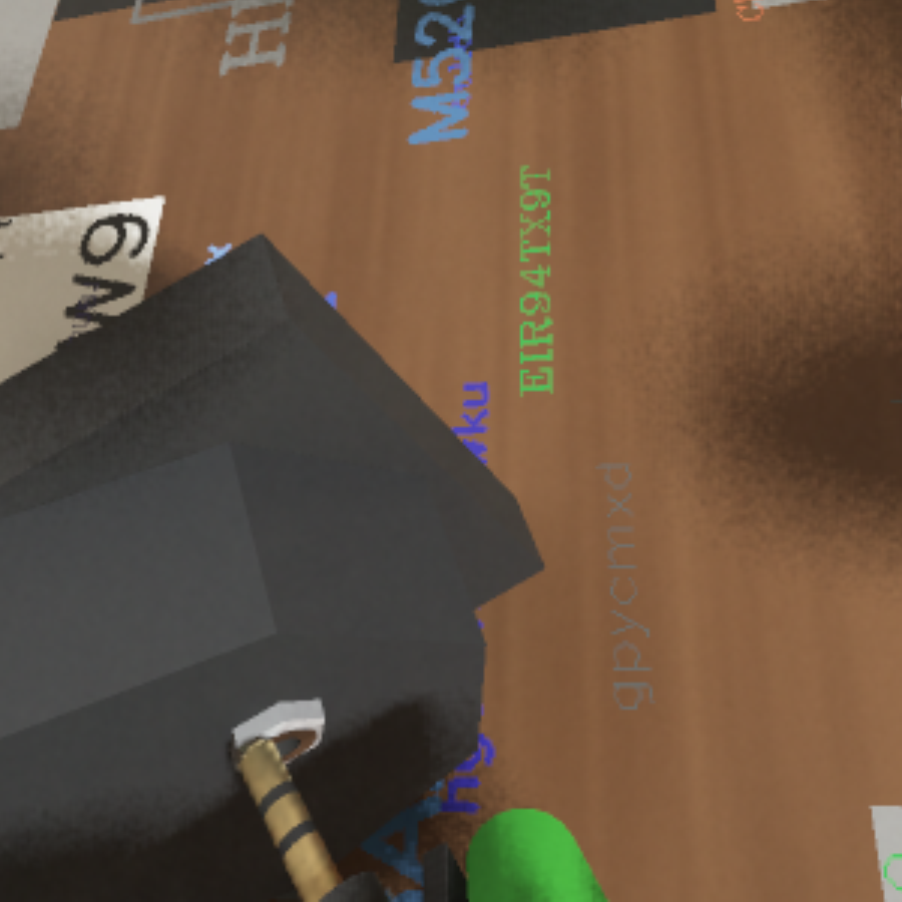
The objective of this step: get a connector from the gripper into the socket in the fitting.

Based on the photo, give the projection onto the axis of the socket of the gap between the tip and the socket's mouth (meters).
0.0005
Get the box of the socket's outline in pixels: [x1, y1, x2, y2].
[261, 737, 300, 759]
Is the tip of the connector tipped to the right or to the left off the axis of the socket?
left
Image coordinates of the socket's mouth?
[281, 748]
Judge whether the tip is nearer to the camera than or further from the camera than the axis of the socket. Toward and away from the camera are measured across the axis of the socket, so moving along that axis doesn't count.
nearer
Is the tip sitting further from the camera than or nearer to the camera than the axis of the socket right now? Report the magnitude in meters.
0.0035 m nearer
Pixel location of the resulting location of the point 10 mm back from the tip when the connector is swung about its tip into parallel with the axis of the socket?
[283, 882]
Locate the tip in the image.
[253, 750]
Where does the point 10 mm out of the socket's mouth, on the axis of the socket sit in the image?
[311, 877]
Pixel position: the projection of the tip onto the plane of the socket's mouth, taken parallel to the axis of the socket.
[252, 745]
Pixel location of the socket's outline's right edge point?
[300, 740]
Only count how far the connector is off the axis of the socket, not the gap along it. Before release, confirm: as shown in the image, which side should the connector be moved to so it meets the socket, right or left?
Right
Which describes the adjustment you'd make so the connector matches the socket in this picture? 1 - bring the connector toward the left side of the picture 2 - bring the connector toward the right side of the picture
2
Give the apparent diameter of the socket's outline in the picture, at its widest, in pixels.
42
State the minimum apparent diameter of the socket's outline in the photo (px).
15
